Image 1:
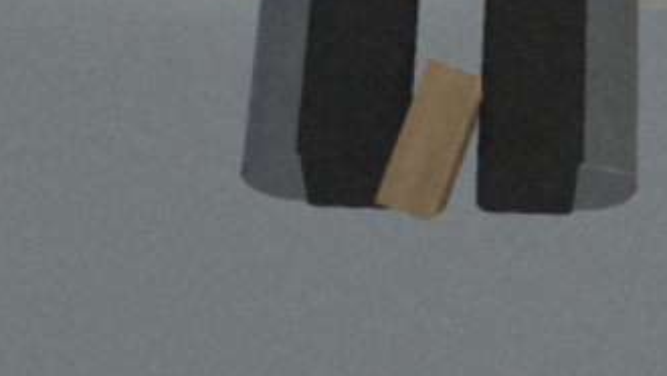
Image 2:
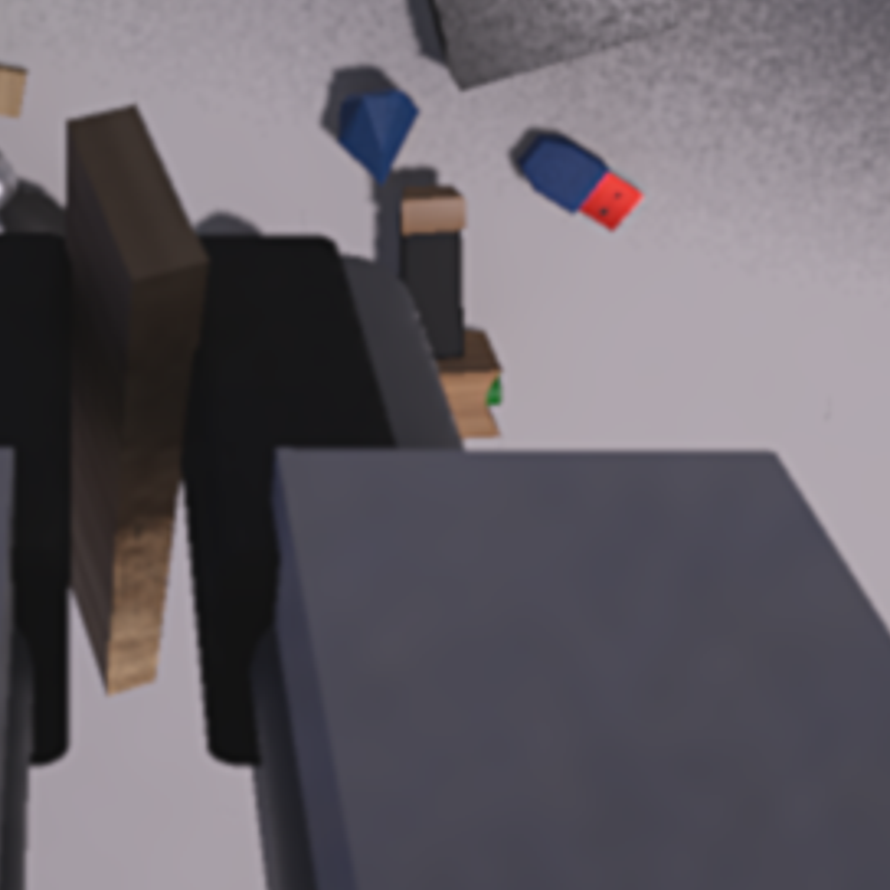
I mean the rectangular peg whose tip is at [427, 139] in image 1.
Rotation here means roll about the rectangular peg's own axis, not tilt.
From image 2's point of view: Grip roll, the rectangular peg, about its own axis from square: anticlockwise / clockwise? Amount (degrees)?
anticlockwise, 17.7°
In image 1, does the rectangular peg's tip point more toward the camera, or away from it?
toward
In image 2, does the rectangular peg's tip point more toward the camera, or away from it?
away
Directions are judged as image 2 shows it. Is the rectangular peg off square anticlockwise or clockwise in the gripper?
anticlockwise
